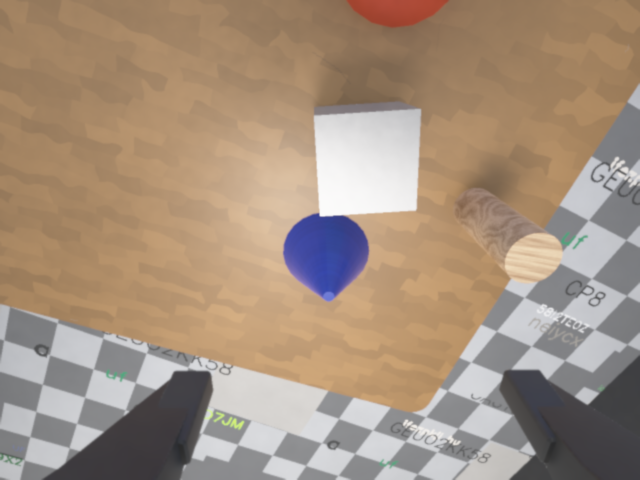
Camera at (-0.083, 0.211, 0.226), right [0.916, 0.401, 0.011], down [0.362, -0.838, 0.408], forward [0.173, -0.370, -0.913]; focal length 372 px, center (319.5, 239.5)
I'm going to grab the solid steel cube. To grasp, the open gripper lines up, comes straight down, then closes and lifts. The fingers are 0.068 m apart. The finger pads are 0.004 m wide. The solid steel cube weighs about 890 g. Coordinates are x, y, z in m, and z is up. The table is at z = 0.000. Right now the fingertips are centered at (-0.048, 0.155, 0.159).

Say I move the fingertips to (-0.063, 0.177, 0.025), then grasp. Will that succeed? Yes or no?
No
